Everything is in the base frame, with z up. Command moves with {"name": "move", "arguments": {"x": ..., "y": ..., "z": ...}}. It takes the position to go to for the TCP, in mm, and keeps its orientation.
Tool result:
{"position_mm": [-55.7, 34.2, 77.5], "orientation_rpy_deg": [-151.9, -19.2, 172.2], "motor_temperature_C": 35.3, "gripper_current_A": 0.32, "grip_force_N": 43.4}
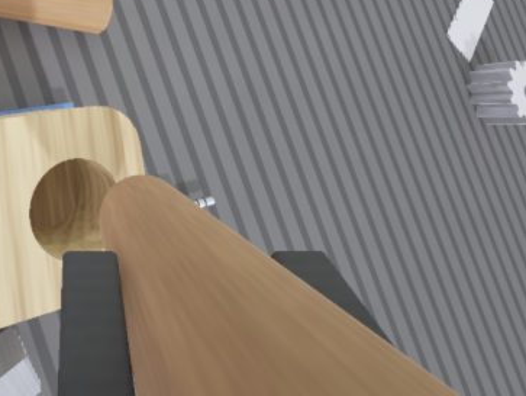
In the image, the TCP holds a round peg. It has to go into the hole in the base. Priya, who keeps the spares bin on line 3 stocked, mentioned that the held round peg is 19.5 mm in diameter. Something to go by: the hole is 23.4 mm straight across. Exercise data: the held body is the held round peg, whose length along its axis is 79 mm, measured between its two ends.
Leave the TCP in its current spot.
{"name": "move", "arguments": {"x": -55.7, "y": 34.2, "z": 77.5}}
